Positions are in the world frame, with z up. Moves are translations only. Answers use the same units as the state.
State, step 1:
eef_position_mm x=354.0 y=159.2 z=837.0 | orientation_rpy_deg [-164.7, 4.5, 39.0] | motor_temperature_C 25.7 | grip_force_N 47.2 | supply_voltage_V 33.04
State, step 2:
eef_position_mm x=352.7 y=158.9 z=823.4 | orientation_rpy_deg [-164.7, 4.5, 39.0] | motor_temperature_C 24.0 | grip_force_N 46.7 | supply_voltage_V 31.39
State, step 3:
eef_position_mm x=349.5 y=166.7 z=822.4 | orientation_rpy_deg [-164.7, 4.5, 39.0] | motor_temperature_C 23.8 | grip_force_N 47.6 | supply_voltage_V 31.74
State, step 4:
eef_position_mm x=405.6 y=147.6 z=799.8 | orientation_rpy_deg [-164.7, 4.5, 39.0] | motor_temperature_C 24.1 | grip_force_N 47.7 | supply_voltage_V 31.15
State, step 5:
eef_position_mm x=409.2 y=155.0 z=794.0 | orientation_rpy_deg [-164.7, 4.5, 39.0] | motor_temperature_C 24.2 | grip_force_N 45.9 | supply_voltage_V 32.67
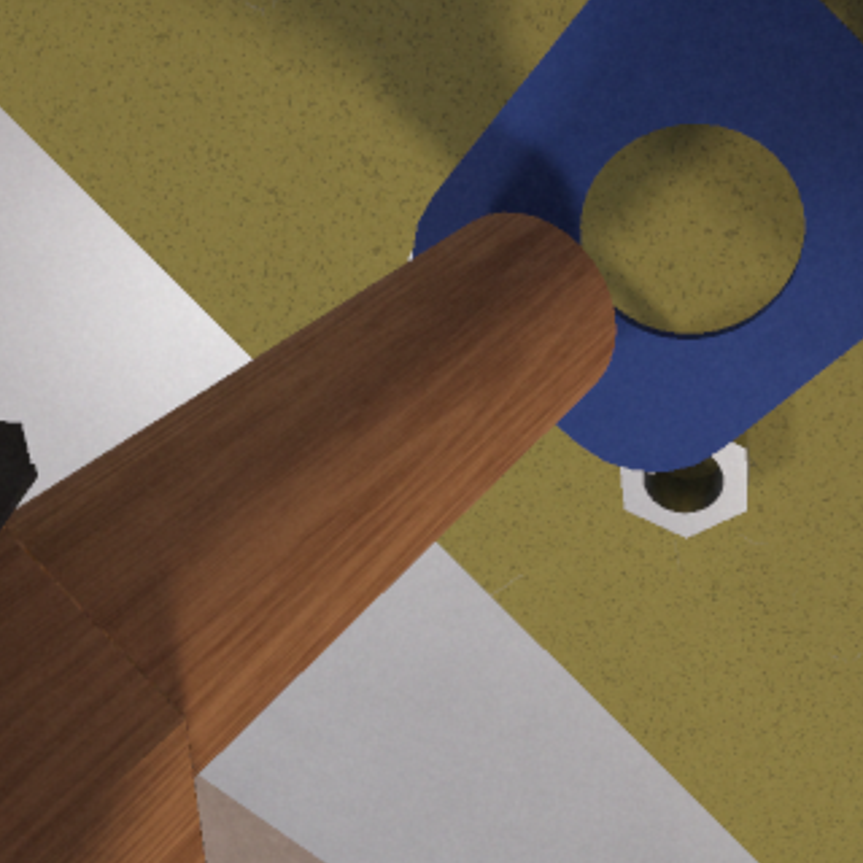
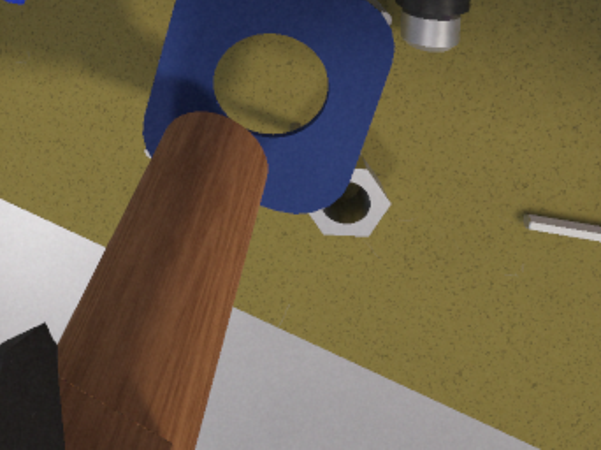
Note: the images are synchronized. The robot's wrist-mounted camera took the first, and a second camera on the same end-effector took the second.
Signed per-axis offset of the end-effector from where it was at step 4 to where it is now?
x=3.6 y=7.4 z=-5.8

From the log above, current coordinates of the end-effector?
x=409.2 y=155.0 z=794.0

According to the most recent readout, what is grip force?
45.9 N
